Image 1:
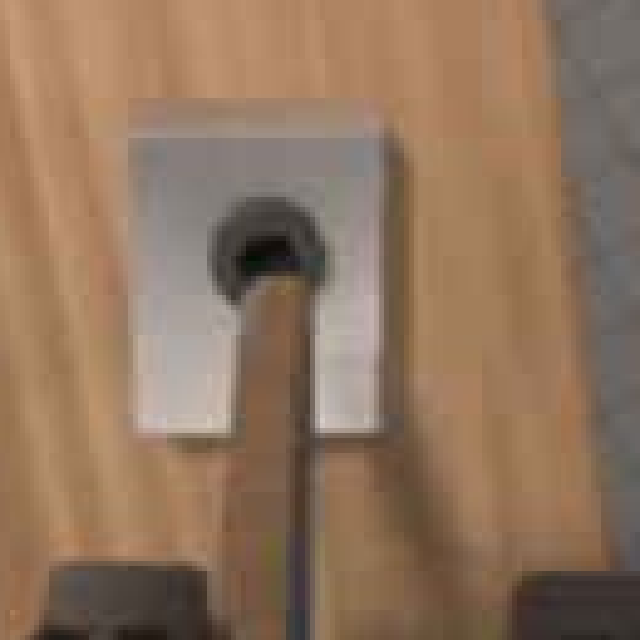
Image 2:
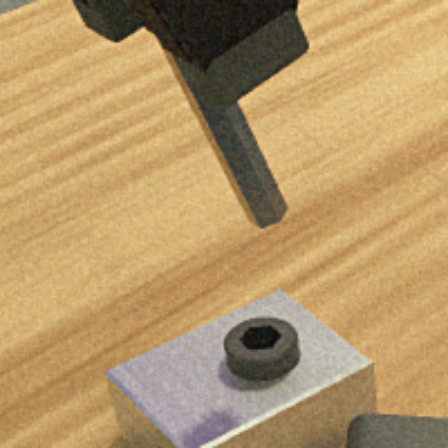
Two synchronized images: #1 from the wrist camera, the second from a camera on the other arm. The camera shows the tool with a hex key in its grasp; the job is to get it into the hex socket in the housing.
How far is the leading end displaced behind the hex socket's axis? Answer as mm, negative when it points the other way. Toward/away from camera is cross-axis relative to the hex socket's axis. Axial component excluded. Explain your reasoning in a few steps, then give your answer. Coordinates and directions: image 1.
Image 1: leading end at [278, 300], hex socket at [268, 264]
Image 2: leading end at [269, 216], hex socket at [260, 337]
Let g be the gap along the axis, d the offset away from image 1's camera, and s the offset to the right in image 1
s ≈ 0.6 mm
In image 1 it looks 3.1 mm out along the axis: 0.35 g + 0.94 d - 0.01 s = 3.1
In image 2 it looks 18.0 mm out along the axis: 0.79 g - 0.32 d - 0.52 s = 18.0
Solving: g = 21.3 mm, d = -4.6 mm
Final answer: -4.6
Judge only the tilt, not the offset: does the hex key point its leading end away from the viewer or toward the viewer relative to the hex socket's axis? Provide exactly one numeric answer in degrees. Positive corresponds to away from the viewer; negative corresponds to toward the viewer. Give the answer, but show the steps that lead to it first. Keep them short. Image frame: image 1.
If it were straight, the hex key would be seen about 22° from end-on
It's seen about 37° from end-on
Its tail end leans 37 - 22 = 15° away from the viewer, so its leading end points toward the viewer
Final answer: -15
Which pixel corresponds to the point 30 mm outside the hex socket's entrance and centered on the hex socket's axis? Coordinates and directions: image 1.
[279, 395]
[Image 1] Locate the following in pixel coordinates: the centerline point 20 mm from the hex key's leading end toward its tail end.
[270, 464]
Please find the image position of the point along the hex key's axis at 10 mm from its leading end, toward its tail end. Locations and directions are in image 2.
[244, 166]
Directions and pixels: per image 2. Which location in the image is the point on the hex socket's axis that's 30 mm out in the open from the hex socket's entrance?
[234, 177]
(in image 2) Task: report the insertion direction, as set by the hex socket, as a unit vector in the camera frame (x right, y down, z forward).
[0.03, 0.77, 0.63]
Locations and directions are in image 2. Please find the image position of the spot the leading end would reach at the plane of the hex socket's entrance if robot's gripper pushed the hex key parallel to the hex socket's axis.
[285, 326]
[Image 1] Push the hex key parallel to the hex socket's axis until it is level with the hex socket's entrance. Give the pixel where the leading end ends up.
[270, 221]
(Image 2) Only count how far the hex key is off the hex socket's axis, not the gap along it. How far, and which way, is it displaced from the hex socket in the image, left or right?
4.2 mm right
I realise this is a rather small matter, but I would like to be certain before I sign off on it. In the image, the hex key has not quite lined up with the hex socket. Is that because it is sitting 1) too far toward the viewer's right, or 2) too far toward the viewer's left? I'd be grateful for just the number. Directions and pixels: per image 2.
1
